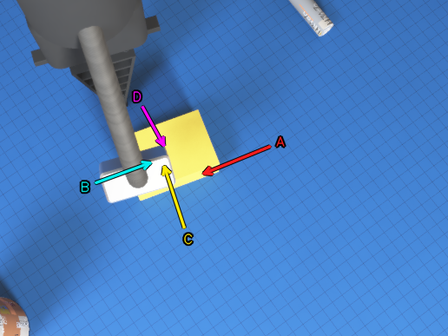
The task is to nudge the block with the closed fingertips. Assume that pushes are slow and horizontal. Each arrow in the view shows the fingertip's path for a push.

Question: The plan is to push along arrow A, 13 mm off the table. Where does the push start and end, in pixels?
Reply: From (269, 146) to (204, 173)

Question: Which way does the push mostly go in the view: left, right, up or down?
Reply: left

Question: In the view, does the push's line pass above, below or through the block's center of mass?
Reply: Below it

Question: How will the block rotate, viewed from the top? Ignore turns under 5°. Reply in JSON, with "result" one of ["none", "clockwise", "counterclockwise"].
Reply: {"result": "clockwise"}
